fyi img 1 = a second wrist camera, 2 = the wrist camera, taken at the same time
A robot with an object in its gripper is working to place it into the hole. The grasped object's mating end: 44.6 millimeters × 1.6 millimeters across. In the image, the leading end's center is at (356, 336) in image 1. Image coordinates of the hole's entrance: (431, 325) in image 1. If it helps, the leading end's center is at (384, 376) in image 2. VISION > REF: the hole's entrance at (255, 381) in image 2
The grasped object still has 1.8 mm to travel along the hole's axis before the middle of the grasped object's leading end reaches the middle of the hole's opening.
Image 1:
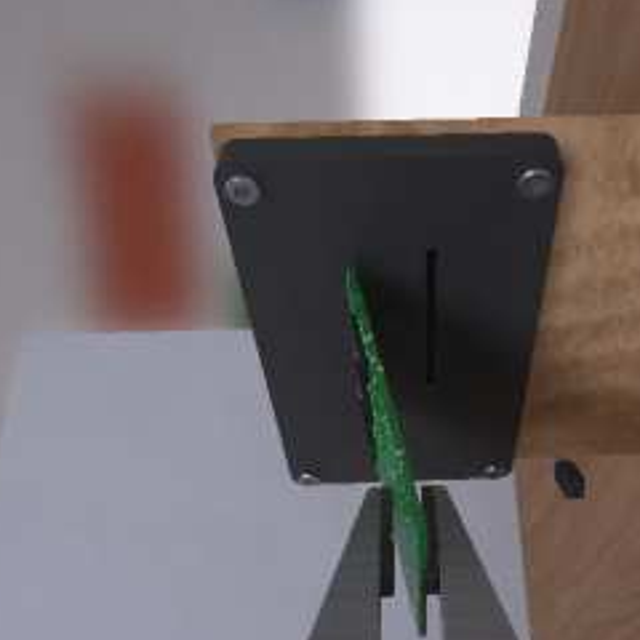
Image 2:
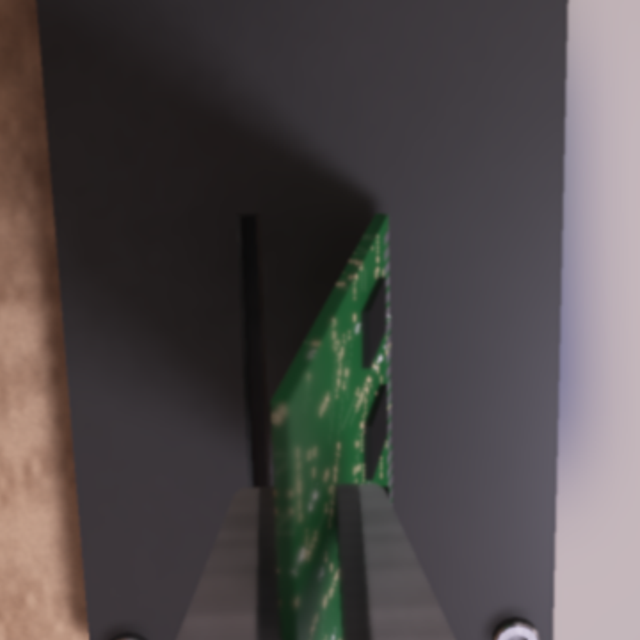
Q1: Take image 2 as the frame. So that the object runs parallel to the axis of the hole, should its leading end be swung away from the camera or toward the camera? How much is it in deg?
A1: 0 degrees
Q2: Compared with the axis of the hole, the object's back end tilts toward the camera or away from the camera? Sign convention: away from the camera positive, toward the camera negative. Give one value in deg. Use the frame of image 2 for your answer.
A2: 0
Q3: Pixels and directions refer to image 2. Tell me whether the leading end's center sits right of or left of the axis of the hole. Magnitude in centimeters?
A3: Right, 1.72 cm
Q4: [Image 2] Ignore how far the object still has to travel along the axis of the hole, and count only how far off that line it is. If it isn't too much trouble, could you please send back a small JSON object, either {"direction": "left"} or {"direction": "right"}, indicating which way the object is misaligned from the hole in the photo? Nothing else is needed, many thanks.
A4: {"direction": "right"}
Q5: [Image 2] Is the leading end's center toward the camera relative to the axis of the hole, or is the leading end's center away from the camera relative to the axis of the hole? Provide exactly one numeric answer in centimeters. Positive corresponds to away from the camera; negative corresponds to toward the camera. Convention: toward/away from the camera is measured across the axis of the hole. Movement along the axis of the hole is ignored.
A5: -0.03
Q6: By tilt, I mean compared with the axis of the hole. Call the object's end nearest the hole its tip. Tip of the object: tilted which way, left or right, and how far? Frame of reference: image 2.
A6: 12° to the right
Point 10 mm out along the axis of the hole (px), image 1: (433, 359)
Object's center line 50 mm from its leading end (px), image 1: (406, 528)
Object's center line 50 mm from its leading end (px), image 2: (314, 563)
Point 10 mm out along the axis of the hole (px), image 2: (253, 410)
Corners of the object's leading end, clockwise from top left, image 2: (376, 215), (388, 215), (392, 527), (381, 526)
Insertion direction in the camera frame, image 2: [-0.04, -0.29, 0.96]
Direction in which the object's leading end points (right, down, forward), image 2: [0.16, -0.30, 0.94]
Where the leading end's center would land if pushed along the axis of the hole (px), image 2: (383, 372)
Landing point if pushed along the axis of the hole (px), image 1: (356, 330)
